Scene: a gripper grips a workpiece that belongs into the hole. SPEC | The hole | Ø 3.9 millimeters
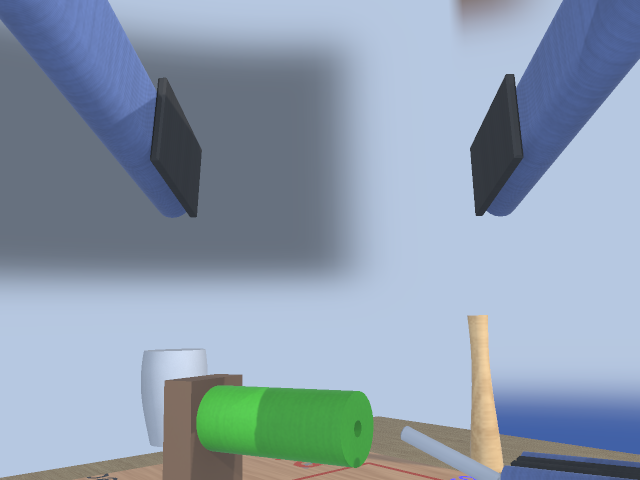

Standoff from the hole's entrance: 12 mm
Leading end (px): (403, 432)
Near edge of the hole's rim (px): (354, 428)
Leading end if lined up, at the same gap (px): (403, 432)
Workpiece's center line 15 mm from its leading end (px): (464, 464)
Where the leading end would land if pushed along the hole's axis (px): (357, 428)
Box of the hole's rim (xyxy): [354, 420, 361, 437]
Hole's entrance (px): (357, 428)
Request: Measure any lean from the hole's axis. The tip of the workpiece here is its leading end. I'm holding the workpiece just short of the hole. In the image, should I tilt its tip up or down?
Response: Down
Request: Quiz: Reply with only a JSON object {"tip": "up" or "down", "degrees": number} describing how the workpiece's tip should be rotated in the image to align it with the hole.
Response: {"tip": "down", "degrees": 22}
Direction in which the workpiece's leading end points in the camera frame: [-0.79, -0.28, 0.55]
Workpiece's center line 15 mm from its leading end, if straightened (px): (468, 437)
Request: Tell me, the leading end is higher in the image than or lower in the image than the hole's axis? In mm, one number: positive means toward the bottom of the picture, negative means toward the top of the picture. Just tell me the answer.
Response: 0
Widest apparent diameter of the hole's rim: 17 px
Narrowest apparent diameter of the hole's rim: 7 px
